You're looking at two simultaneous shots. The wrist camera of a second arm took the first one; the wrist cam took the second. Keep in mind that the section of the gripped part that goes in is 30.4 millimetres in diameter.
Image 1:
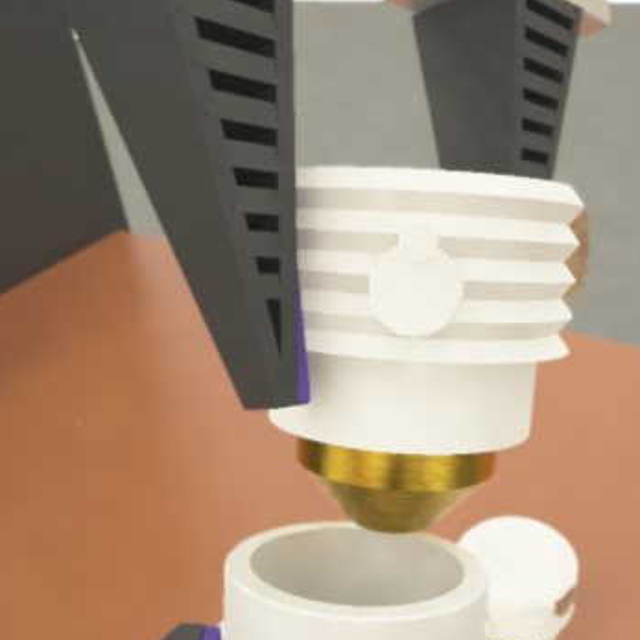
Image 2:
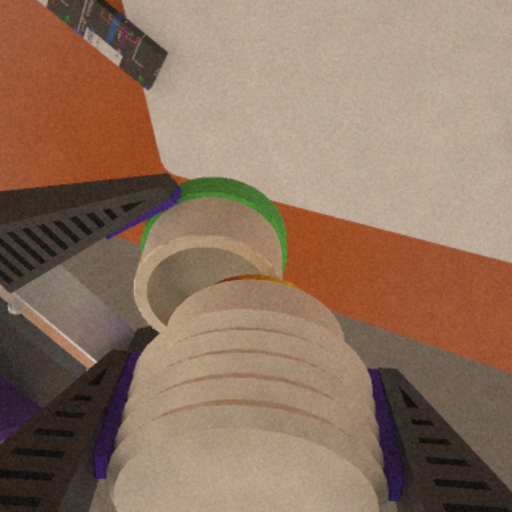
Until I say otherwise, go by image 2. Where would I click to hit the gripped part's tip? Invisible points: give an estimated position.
[257, 296]

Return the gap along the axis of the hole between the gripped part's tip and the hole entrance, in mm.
2.9

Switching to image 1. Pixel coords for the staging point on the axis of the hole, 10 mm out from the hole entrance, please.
[360, 494]

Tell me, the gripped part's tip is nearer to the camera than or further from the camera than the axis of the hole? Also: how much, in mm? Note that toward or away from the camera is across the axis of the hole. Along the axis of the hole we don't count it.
11.8 mm further

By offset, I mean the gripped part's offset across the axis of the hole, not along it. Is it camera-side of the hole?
No.

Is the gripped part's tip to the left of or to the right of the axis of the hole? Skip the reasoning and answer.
right

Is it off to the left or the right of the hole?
right

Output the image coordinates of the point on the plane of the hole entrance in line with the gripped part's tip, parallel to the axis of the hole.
[389, 537]

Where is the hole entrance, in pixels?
[357, 562]

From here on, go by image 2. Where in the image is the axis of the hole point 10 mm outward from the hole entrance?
[204, 325]

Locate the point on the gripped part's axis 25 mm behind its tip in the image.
[252, 381]

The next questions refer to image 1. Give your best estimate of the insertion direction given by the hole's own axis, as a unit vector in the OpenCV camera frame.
[-0.04, 0.99, 0.17]

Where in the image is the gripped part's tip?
[390, 519]

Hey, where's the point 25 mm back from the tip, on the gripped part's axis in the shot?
[401, 361]

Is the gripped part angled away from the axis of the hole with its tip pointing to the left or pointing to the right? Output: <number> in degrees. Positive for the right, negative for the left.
-1

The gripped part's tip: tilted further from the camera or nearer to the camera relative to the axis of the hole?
further

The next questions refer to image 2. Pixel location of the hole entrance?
[207, 296]

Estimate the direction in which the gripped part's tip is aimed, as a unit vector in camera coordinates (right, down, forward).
[0.06, -0.52, 0.85]

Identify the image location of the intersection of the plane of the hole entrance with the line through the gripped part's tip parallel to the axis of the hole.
[257, 288]

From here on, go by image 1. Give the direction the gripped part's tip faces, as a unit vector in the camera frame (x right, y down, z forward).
[-0.05, 0.98, 0.20]

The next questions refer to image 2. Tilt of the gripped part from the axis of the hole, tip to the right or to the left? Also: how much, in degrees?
1° right

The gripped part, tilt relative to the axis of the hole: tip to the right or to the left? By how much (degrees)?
1° right
